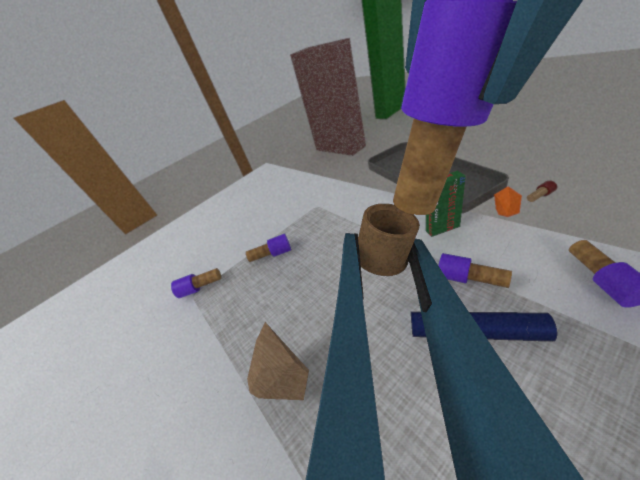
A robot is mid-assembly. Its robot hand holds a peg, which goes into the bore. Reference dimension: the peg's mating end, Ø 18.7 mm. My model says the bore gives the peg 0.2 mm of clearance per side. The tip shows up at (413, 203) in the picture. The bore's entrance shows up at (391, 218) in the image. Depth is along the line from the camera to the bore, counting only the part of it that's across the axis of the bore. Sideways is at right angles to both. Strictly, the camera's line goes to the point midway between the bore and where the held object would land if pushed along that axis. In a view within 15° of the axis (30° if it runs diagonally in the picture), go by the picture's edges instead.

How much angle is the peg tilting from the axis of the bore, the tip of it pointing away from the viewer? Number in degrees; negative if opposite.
0
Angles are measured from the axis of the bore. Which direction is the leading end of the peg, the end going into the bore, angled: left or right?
right
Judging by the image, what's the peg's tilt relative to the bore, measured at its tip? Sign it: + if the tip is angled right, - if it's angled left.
2°
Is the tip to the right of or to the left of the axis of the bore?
Right
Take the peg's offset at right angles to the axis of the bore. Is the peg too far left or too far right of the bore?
right
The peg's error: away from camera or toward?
Away from the camera.
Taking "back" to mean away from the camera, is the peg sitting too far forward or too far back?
too far back
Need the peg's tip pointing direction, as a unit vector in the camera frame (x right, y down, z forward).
[-0.04, 0.76, 0.65]
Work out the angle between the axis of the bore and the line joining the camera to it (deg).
56°
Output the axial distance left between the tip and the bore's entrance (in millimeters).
7.2 mm
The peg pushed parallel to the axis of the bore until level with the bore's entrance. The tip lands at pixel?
(409, 216)
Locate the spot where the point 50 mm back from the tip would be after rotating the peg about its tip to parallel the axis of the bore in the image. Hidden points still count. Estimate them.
(460, 75)
